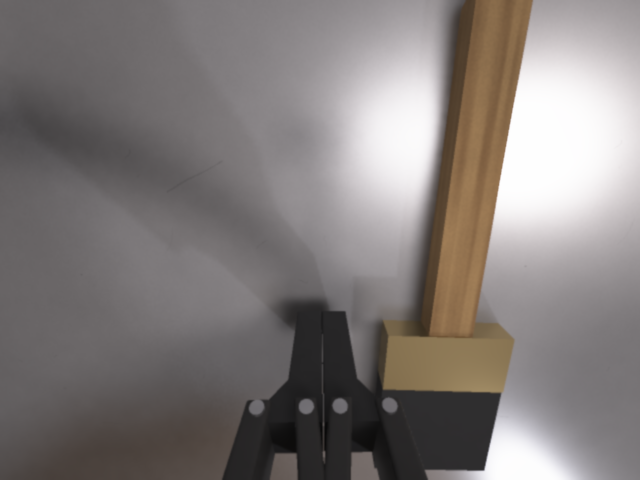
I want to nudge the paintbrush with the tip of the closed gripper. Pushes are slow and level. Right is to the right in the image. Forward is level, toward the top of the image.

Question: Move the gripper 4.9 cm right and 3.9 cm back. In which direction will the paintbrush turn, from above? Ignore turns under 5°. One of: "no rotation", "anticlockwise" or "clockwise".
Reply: anticlockwise

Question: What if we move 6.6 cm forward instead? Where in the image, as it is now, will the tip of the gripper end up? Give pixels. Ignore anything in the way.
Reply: [322, 169]
